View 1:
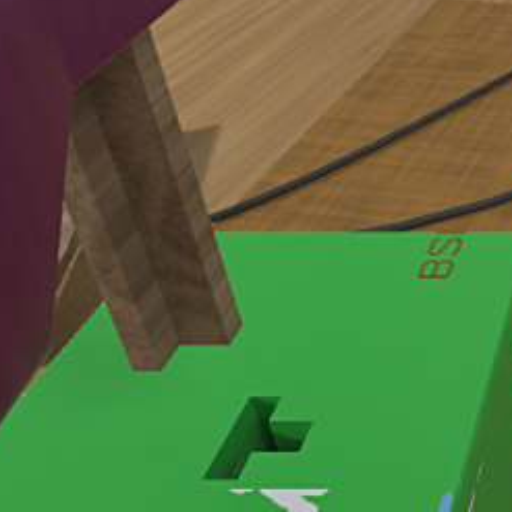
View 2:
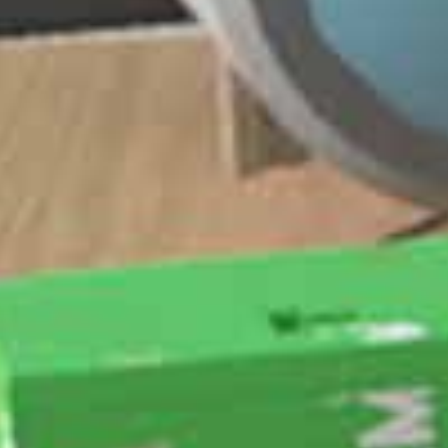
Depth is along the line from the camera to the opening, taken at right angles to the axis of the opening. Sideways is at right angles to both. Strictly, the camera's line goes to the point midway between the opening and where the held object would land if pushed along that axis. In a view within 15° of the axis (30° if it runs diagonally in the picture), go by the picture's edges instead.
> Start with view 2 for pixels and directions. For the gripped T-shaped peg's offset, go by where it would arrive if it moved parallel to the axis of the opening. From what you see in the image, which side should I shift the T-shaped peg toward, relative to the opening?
The right

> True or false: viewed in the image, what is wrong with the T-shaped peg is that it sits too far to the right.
False

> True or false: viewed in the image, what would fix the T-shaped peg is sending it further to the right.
True

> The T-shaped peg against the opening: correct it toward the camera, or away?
away
